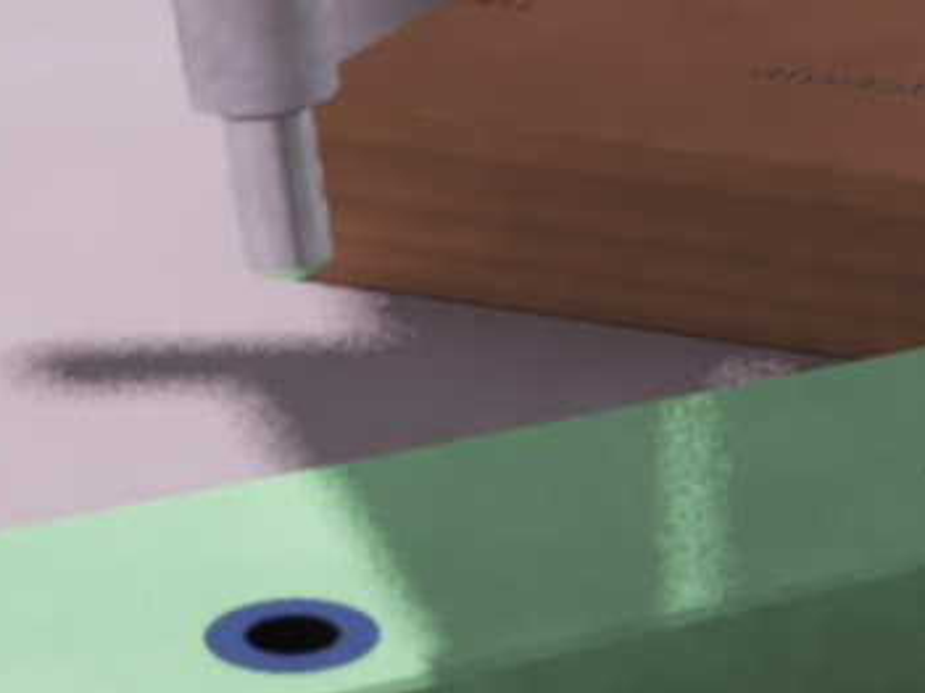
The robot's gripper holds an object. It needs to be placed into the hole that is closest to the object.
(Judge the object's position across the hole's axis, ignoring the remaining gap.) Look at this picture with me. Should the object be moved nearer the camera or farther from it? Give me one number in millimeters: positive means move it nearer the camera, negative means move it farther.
+3.8 mm

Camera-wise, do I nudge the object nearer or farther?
nearer

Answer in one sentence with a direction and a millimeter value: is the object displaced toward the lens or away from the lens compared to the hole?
It is displaced 3.8 mm away from the lens.

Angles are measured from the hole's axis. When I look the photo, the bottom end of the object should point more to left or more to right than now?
left
